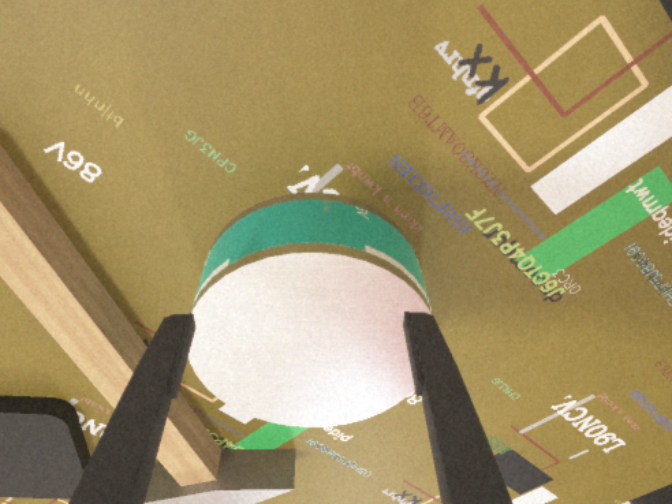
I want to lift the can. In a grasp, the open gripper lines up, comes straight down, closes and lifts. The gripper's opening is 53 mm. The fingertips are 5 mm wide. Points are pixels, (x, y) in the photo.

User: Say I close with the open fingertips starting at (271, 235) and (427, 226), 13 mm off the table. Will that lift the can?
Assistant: No.
